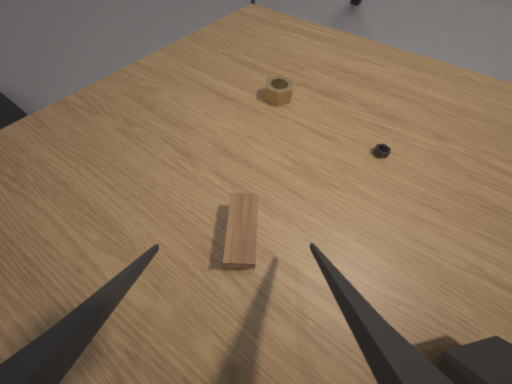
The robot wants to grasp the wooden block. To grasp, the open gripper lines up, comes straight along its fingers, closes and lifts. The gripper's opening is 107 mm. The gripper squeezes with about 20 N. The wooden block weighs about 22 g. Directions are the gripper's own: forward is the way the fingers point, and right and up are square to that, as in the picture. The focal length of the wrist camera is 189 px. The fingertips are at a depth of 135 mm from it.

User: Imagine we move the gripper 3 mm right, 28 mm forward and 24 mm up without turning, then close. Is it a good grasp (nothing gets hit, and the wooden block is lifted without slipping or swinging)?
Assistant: No
